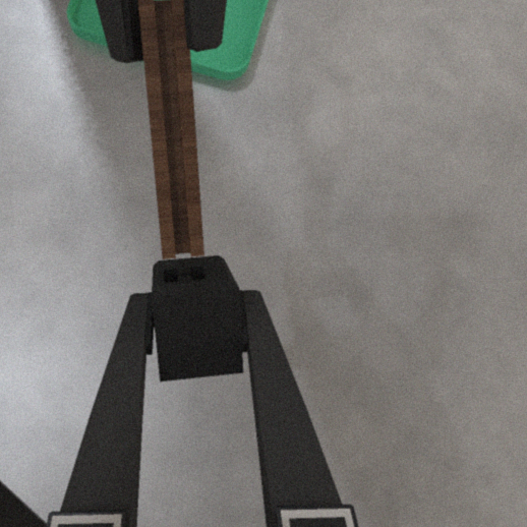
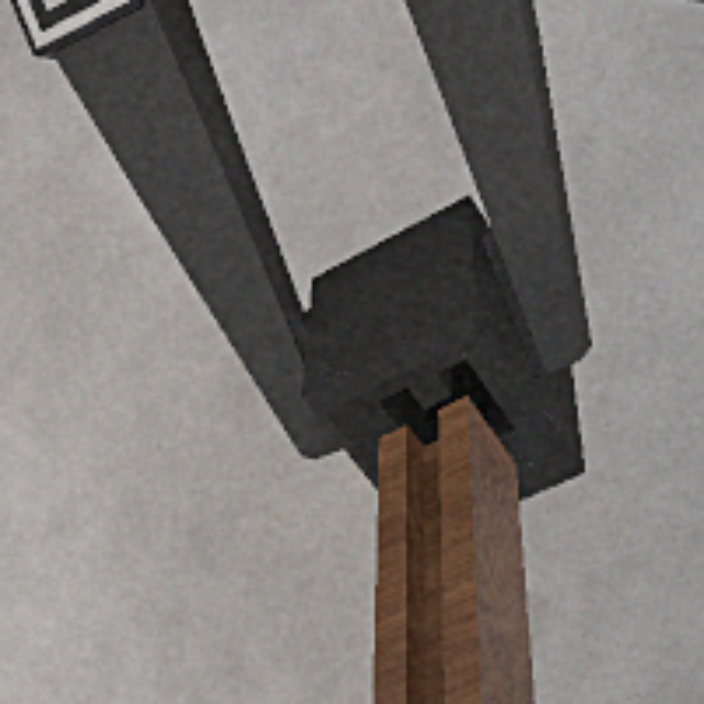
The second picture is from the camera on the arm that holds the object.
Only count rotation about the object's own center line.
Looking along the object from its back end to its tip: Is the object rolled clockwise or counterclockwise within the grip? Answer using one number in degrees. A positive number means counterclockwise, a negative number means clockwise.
28.7
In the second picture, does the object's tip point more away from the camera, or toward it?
Away
